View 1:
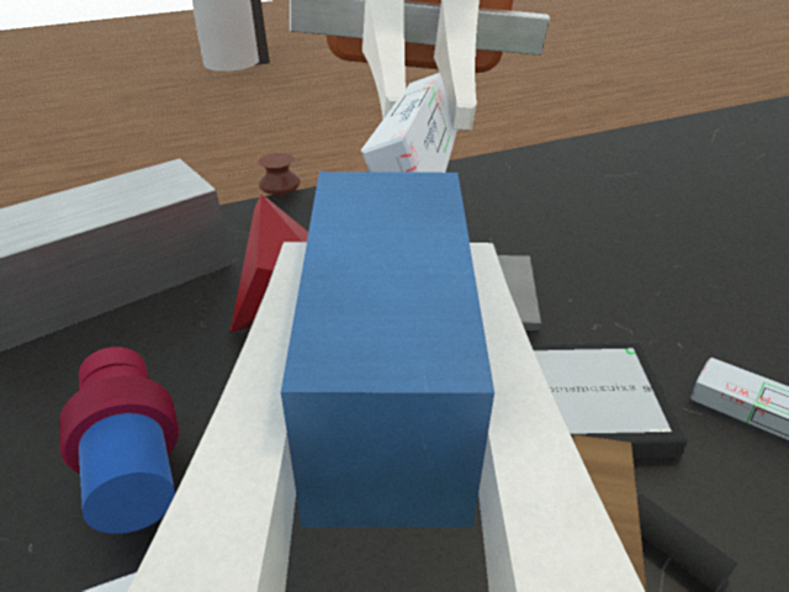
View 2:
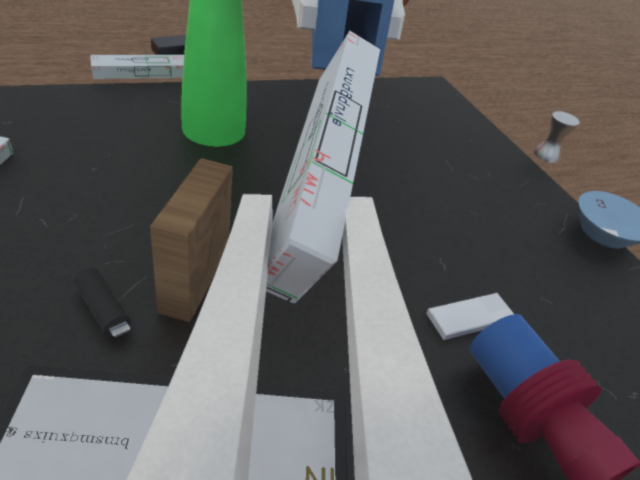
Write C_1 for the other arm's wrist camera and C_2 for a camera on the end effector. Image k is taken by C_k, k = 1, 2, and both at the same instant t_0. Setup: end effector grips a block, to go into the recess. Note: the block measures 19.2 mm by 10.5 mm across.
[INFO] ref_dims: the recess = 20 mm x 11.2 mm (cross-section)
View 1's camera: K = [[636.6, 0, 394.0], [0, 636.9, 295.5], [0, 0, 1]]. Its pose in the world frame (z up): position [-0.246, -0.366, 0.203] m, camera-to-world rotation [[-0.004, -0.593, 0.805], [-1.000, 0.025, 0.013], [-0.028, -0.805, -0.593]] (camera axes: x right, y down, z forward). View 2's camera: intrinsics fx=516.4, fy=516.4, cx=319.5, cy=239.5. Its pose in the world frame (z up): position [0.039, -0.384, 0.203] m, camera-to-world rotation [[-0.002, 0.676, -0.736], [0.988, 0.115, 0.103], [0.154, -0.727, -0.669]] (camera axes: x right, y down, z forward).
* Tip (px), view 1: [397, 183]
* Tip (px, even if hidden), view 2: [349, 63]
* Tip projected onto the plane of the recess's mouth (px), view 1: [398, 243]

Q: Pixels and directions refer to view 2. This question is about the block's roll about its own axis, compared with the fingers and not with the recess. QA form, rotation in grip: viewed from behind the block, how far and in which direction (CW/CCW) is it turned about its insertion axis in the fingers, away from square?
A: 26° CW

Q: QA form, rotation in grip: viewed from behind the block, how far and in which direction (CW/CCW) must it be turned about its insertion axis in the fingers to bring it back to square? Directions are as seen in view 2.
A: 26° CCW

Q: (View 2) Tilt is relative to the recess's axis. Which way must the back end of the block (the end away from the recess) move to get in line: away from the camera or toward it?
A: Toward it
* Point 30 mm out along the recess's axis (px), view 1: [376, 160]
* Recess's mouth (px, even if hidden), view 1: [373, 232]
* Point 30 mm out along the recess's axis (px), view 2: [367, 65]
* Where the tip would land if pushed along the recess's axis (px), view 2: [345, 38]
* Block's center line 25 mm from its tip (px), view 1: [411, 153]
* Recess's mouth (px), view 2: [360, 32]
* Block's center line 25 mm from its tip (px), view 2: [336, 111]
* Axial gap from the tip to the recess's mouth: 23.6 mm

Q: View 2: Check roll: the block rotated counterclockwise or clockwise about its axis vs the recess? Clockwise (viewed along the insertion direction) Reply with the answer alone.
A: Clockwise

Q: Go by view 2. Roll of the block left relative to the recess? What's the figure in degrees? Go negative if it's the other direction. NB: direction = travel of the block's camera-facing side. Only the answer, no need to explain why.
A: -22

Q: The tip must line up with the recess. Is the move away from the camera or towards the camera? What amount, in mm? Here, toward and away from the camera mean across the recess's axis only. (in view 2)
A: 0.8 mm towards

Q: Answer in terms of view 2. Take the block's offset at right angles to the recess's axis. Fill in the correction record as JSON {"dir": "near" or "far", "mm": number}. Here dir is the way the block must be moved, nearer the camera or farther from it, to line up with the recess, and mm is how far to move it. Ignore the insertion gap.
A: {"dir": "near", "mm": 0.8}

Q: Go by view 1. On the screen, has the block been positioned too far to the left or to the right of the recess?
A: It has been positioned too far to the right.
